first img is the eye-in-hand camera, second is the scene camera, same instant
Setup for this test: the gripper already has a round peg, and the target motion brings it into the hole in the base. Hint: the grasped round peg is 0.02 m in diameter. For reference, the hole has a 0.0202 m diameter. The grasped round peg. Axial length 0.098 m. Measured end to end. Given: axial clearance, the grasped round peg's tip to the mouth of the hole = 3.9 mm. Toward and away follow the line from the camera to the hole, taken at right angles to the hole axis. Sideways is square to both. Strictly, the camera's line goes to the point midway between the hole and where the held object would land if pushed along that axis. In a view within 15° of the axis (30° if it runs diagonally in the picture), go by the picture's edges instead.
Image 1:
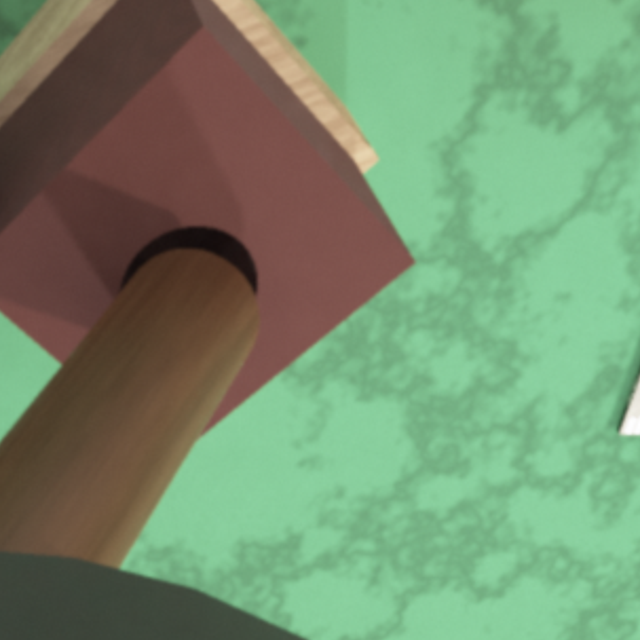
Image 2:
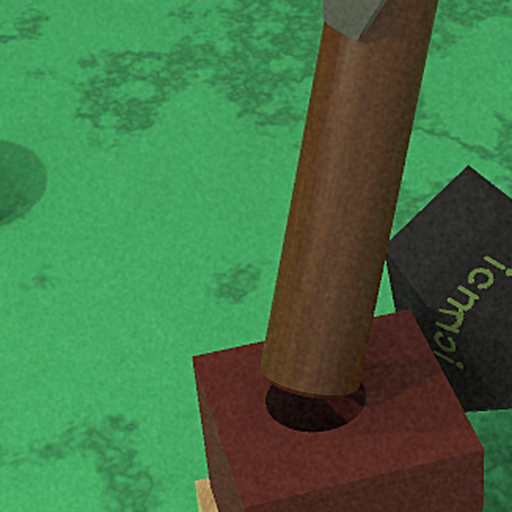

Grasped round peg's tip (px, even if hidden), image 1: [193, 312]
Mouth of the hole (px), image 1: [188, 292]
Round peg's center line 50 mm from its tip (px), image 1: [66, 492]
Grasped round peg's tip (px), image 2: [308, 382]
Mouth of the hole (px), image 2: [316, 397]
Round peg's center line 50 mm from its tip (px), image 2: [356, 135]
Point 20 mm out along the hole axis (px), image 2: [310, 319]
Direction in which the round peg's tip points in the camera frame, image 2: [-0.21, 0.93, 0.29]
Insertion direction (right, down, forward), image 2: [0.01, 0.77, 0.64]
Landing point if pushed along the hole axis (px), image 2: [310, 396]
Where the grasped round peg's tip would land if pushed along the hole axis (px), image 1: [189, 299]
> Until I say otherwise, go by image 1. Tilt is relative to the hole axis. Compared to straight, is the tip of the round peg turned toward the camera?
No
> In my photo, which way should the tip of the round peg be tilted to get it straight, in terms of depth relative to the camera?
Toward the camera
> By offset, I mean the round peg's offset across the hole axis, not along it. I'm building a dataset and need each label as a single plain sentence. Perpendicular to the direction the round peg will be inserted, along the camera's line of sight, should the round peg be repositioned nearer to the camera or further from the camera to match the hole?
It should be repositioned nearer to the camera.
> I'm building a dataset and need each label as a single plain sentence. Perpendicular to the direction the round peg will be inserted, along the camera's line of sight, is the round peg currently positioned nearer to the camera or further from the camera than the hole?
It is positioned further from the camera.
